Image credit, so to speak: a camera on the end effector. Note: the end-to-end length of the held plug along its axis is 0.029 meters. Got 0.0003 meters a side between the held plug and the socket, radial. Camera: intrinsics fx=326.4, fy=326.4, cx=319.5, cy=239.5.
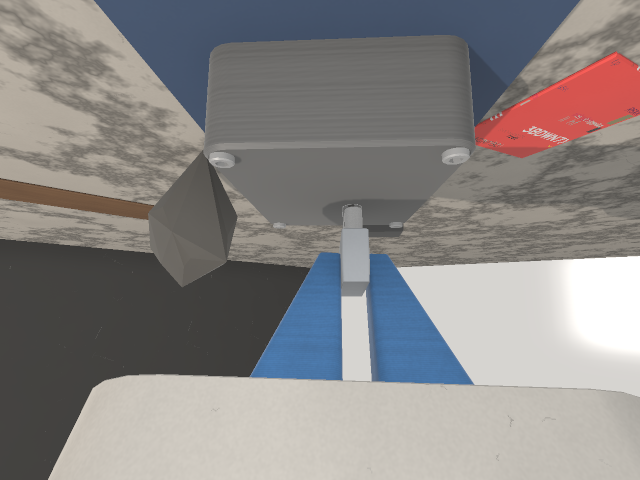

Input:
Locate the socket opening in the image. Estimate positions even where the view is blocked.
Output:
[351, 211]
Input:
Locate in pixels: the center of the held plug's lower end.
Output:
[351, 218]
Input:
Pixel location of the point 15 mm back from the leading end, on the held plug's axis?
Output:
[352, 254]
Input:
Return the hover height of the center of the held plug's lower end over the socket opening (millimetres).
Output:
5.3
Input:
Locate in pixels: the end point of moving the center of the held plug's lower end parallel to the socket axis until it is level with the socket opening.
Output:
[351, 205]
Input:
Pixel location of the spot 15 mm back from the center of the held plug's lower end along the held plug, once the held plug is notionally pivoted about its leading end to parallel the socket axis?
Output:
[352, 256]
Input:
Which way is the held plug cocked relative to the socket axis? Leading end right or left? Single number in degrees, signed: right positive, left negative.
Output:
-1
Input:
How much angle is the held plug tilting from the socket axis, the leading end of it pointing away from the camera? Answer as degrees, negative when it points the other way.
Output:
12
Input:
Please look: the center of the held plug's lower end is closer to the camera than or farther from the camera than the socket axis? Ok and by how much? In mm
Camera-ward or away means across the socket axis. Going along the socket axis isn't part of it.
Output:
9.5 mm closer
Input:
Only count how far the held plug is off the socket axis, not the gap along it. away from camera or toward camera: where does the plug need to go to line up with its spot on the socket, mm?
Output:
away from camera, 9.5 mm
